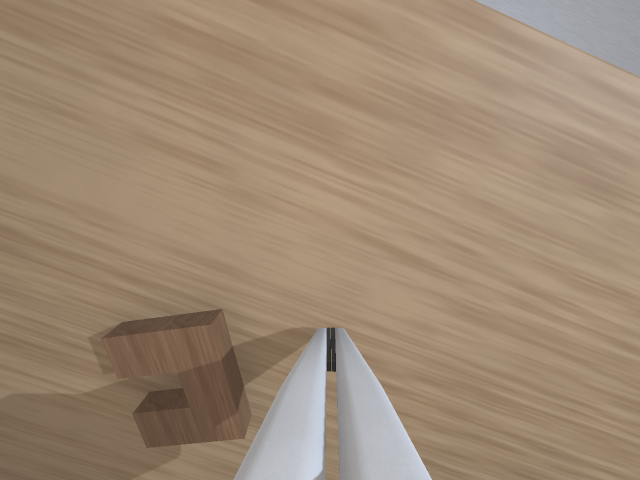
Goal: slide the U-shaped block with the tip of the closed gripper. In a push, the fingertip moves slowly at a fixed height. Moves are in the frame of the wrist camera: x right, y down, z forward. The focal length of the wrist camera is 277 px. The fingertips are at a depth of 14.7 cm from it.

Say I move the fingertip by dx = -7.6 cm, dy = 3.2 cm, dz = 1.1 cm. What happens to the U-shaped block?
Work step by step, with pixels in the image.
The push goes from (330, 332) to (196, 381).
In the image, it goes mostly left.
The center of mass is at (188, 379). Projected to the push's height, it's at (185, 383).
The push's line passes through the center of mass.
Pushing left, through the center of mass, slides it with almost no turn.
Answer: It slides along with almost no turn.

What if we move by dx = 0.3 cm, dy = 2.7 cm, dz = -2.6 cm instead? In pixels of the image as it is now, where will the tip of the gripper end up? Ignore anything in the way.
(341, 414)
